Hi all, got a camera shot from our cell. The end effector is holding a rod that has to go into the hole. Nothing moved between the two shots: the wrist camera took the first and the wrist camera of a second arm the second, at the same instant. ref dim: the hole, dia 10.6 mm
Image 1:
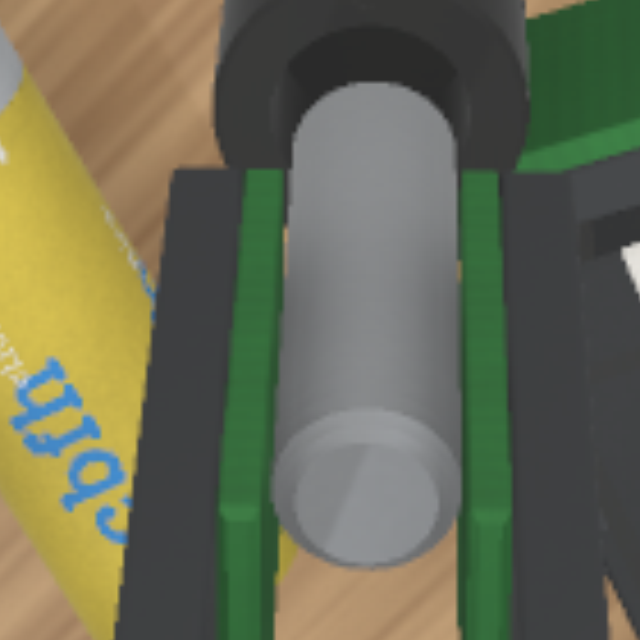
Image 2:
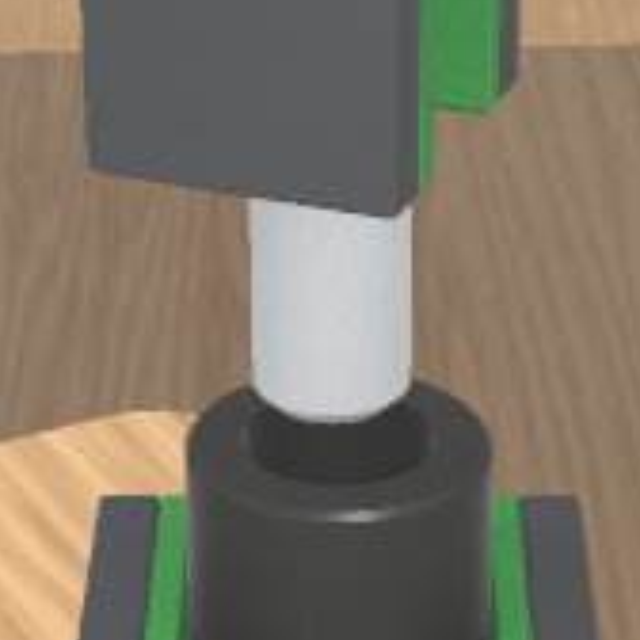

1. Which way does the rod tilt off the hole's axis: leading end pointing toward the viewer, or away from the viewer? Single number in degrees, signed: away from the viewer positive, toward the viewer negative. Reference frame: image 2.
0
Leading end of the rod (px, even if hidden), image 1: [374, 144]
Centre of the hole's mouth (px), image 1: [370, 115]
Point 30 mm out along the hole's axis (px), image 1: [360, 421]
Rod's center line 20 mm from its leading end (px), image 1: [370, 343]
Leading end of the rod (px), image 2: [331, 395]
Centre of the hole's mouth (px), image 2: [339, 437]
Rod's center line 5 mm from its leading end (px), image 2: [331, 312]
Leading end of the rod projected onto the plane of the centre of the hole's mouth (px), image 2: [331, 438]
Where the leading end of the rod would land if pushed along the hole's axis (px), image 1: [375, 121]
